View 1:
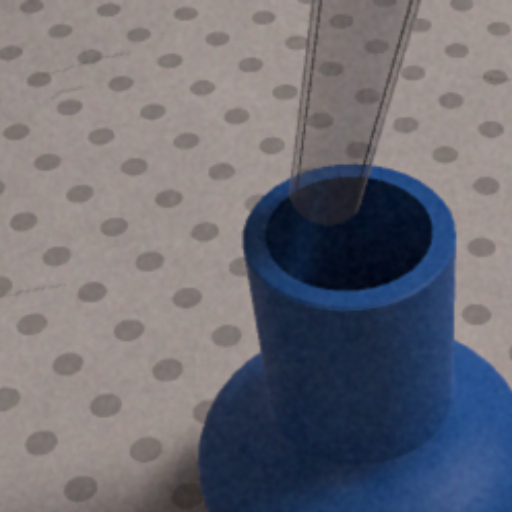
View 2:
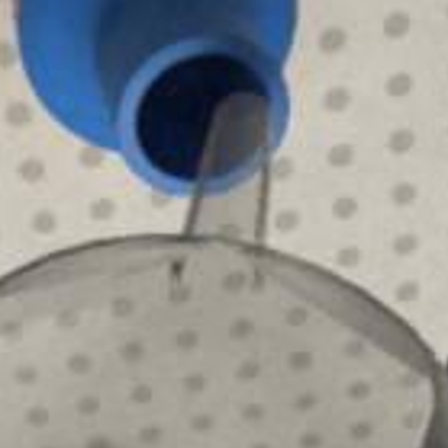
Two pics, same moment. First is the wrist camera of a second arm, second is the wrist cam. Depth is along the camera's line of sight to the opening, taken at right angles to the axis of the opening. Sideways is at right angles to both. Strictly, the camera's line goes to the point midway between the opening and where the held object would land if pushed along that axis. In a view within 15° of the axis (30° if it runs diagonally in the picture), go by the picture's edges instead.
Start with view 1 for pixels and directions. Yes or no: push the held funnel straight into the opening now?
No. Tilt the held funnel's back end 11° to the left and 14° away from the viewer, pivoting on its tip. Shift the held funnel 5.6 mm toward the viewer. Then push it straight in.
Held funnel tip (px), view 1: (325, 194)
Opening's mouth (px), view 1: (349, 231)
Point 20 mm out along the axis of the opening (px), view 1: (339, 99)
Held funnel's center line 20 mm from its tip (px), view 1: (347, 88)
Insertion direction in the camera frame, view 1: [0.00, 0.57, 0.82]
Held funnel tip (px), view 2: (244, 120)
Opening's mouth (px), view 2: (202, 119)
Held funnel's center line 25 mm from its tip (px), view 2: (229, 202)
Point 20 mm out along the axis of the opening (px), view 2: (229, 174)
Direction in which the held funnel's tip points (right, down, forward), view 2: [0.23, -0.62, 0.75]
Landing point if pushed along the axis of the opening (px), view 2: (242, 116)
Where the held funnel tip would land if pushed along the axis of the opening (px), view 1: (326, 204)
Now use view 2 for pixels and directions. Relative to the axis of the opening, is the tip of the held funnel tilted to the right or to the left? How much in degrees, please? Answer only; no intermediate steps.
17° right
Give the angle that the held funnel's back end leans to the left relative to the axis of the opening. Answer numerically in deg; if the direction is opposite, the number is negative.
+17
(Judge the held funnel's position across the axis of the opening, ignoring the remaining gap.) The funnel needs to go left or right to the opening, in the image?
Left
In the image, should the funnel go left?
Yes
